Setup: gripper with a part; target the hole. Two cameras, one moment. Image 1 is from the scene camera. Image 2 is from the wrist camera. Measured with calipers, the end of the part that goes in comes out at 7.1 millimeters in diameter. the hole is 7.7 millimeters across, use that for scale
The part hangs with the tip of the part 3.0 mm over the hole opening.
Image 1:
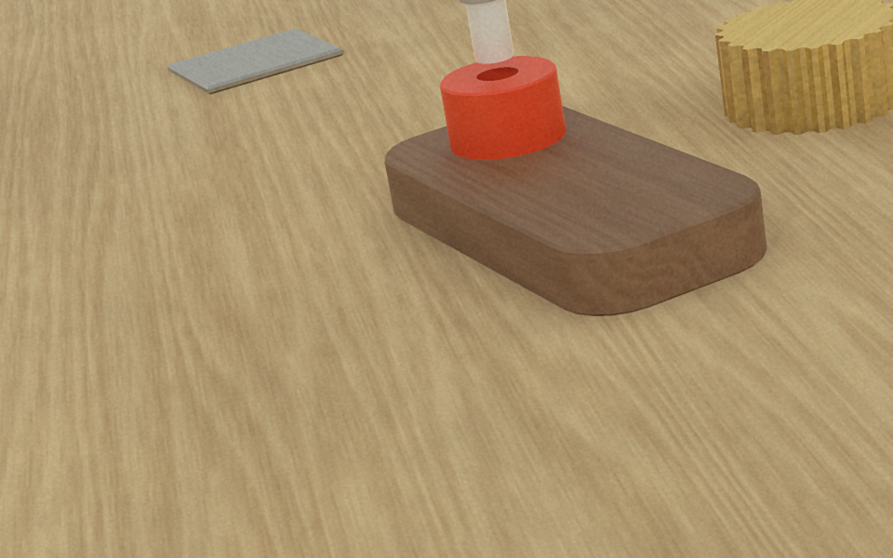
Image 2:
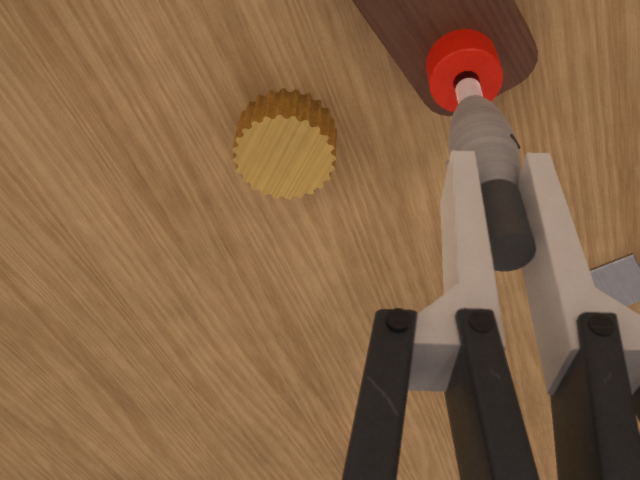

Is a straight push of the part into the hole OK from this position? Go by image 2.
Yes. It's lined up and straight, so slide it straight in.

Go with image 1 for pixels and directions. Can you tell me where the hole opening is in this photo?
[497, 74]

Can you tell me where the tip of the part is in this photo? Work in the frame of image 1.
[494, 57]

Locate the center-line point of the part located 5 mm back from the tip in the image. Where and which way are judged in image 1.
[490, 31]

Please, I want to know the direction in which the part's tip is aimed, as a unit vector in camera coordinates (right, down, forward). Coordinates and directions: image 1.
[0.17, 0.91, 0.37]

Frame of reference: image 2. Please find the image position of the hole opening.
[466, 82]

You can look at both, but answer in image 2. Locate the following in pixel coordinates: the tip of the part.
[467, 88]

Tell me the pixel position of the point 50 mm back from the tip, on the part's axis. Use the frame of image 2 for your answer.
[494, 197]

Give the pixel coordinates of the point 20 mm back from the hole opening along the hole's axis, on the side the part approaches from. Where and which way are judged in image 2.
[475, 120]

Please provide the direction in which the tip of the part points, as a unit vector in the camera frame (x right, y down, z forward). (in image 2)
[0.03, -0.68, 0.73]

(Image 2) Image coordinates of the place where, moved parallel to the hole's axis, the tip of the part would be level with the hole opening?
[466, 82]

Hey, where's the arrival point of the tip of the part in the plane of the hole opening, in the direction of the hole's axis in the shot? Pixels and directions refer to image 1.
[497, 73]
